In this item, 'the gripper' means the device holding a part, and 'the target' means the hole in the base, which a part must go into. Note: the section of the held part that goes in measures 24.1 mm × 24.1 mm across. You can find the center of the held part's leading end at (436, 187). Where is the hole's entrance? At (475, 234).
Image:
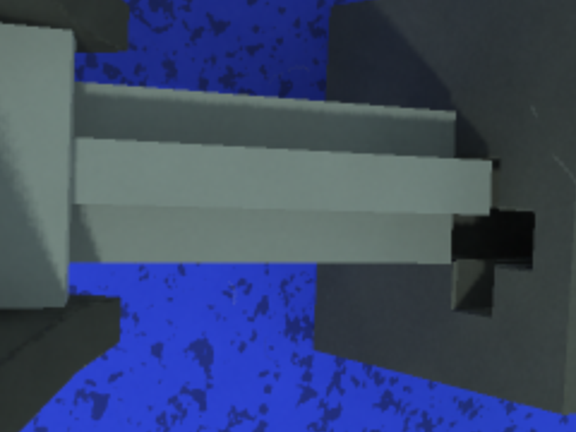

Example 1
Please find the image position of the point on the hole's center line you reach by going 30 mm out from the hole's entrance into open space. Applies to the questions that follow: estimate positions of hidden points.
(317, 232)
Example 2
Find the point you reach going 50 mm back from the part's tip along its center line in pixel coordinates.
(176, 177)
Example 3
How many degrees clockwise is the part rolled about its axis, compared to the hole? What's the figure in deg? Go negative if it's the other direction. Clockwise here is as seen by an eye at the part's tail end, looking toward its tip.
-2
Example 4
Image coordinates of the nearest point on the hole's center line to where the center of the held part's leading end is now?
(461, 234)
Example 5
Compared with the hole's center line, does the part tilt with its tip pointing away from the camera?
Yes
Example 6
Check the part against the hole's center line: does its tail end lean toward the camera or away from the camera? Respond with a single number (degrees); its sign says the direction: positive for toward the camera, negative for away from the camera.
4
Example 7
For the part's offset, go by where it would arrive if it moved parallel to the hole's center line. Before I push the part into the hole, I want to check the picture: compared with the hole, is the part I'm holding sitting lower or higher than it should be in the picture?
higher
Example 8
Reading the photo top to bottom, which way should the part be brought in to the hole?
Toward the bottom
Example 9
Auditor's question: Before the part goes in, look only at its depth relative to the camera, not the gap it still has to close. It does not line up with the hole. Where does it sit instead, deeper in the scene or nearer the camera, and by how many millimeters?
Deeper in the scene, 6.4 mm
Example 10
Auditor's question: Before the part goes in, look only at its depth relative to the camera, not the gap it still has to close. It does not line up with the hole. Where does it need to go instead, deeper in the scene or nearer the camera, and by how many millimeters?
Nearer the camera, 6.4 mm
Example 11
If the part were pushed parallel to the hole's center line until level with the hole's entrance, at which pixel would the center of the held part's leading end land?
(449, 188)
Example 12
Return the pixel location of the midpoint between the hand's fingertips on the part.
(84, 173)
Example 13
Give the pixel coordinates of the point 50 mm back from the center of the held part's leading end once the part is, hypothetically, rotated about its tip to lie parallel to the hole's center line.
(164, 177)
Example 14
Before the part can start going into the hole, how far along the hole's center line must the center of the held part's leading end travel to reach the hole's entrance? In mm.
2.7 mm
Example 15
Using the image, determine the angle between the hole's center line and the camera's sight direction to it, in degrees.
48 deg
